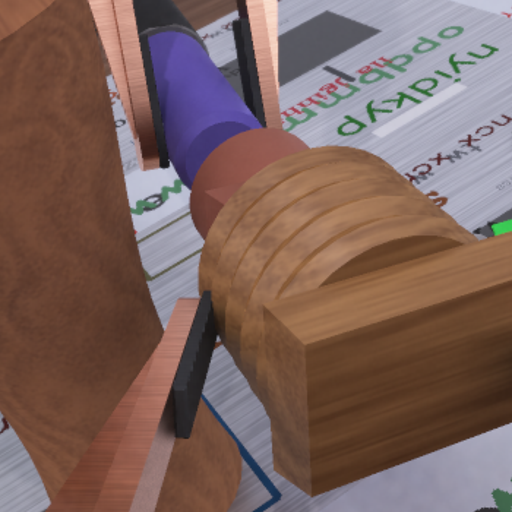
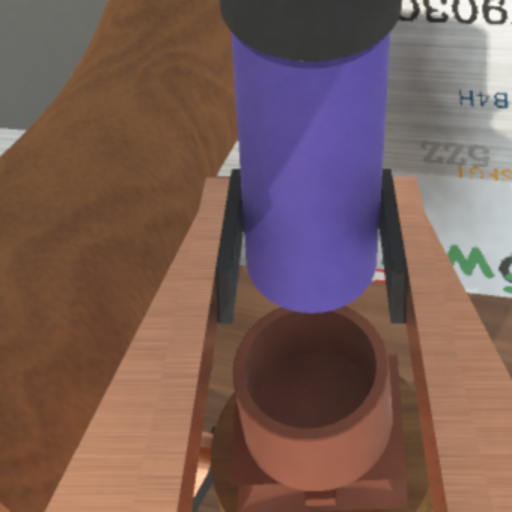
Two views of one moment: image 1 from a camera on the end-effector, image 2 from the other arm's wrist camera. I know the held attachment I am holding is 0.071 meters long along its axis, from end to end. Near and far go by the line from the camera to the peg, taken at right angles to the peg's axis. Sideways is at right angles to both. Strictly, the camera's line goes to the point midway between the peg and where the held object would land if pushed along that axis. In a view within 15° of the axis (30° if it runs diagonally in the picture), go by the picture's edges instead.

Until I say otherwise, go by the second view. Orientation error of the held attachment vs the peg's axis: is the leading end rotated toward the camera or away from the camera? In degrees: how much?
Away, 1 degree

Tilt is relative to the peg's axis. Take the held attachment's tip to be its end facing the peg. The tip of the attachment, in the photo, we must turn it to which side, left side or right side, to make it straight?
right

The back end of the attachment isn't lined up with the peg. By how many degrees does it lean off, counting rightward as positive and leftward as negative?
+4°

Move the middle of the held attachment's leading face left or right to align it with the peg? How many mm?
Right, 0.3 mm

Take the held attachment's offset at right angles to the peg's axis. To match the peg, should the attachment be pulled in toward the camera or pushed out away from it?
Pushed out
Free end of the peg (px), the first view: (224, 158)
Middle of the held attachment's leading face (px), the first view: (255, 191)
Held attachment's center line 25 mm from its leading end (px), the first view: (303, 246)
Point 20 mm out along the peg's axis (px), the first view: (250, 197)
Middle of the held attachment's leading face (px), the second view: (310, 365)
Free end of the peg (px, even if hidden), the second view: (311, 262)
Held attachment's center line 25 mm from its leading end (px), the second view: (320, 436)
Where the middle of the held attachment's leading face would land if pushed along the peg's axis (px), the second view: (309, 284)
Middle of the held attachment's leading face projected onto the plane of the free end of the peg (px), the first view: (222, 141)
